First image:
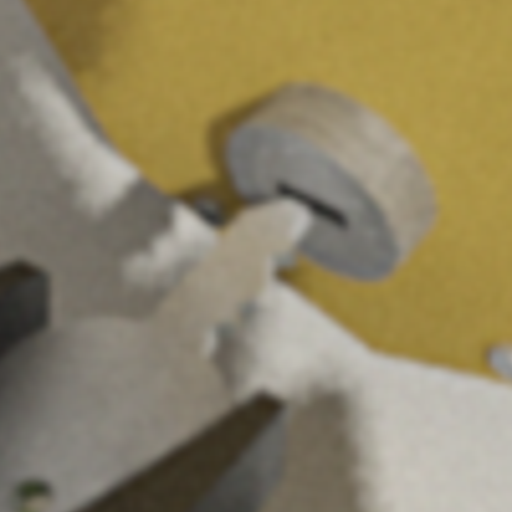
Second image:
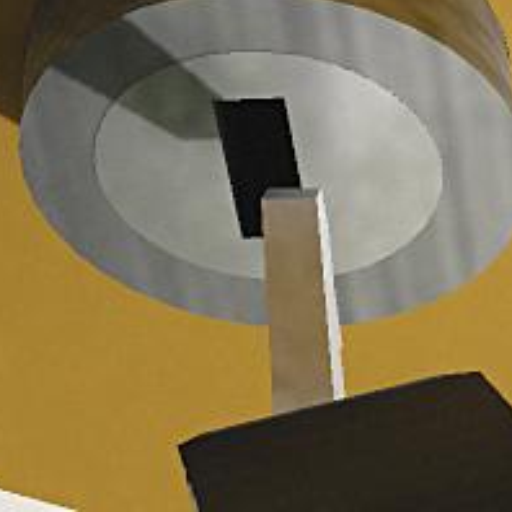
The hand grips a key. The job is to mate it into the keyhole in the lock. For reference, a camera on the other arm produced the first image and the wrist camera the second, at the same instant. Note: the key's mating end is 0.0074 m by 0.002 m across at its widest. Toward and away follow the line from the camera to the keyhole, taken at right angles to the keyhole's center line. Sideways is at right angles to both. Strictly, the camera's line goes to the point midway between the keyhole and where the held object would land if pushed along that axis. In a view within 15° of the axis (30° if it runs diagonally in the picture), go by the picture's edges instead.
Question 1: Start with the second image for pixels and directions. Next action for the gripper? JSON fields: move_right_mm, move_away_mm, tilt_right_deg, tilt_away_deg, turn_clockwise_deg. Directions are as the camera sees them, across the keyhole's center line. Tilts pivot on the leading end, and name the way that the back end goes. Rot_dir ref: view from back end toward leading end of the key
{"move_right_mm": -1.2, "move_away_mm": 0.0, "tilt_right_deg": 0, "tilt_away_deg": 0, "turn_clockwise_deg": 0}
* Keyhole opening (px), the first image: [312, 204]
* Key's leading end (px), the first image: [298, 211]
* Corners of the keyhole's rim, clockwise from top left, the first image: [275, 178], [345, 212], [349, 231], [279, 197]
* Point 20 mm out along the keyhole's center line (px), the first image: [179, 354]
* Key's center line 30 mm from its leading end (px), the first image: [92, 444]
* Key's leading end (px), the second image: [297, 207]
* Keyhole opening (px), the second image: [262, 169]
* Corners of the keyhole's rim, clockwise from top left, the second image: [211, 99], [284, 96], [311, 237], [242, 237]
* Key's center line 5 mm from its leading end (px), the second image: [305, 304]
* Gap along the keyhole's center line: 2.0 mm
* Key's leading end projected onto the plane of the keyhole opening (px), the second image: [295, 171]
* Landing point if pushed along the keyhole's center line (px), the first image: [311, 196]
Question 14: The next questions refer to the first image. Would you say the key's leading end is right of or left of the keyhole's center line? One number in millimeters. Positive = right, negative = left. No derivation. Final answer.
-0.5
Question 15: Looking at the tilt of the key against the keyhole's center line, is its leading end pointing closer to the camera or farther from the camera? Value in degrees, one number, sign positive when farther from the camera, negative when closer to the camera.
0
